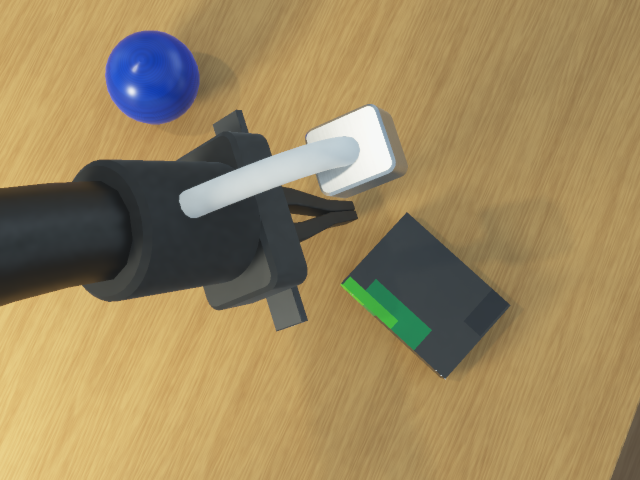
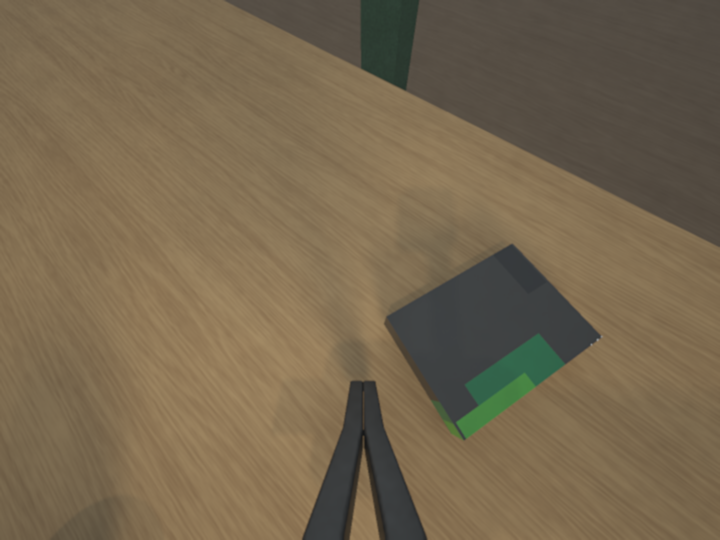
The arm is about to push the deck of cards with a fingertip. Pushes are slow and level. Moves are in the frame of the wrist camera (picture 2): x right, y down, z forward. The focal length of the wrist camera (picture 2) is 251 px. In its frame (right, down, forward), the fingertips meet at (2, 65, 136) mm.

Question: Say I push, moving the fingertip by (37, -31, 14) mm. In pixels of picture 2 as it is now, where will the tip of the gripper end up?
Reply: (424, 327)

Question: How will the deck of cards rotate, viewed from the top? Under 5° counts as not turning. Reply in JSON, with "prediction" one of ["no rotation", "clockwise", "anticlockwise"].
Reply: {"prediction": "clockwise"}
